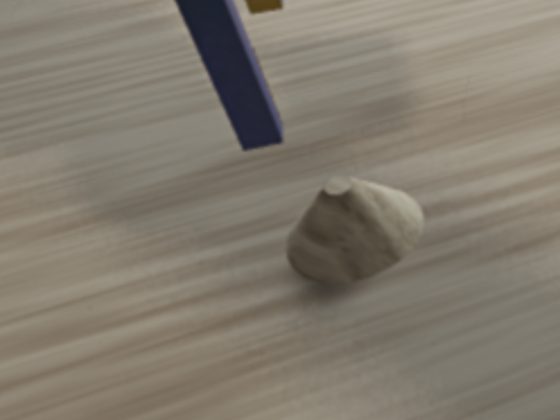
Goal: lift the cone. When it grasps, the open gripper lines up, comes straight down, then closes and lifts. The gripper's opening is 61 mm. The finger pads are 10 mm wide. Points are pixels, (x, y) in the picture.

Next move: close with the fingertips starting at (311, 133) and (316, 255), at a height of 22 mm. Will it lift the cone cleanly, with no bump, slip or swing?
No
